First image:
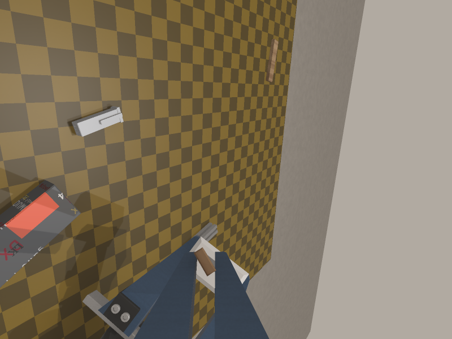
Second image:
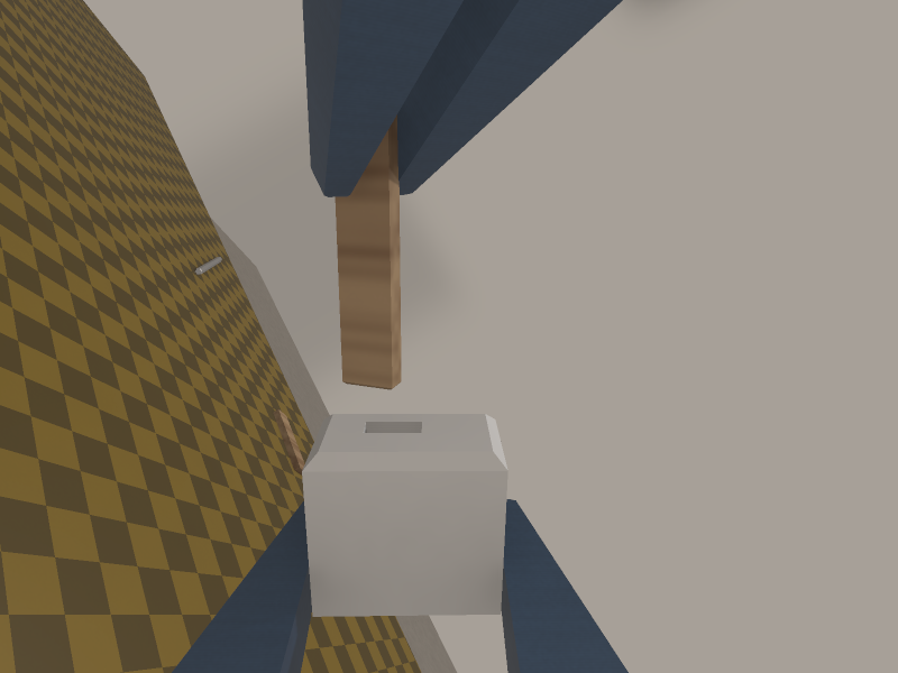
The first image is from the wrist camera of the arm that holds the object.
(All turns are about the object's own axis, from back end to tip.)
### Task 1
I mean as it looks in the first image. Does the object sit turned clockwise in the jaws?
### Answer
no
